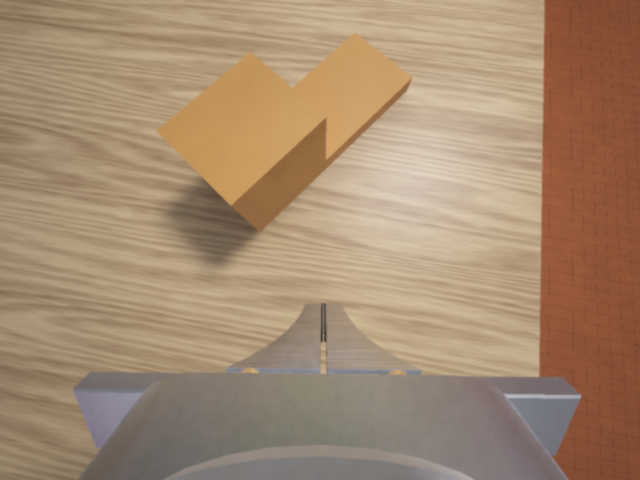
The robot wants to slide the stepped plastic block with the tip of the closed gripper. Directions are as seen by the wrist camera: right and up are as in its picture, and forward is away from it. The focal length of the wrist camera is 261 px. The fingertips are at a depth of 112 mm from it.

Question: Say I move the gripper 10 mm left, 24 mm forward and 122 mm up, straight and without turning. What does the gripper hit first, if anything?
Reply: The stepped plastic block

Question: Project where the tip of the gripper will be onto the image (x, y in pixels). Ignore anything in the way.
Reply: [303, 59]

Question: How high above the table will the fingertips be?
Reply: 48 mm
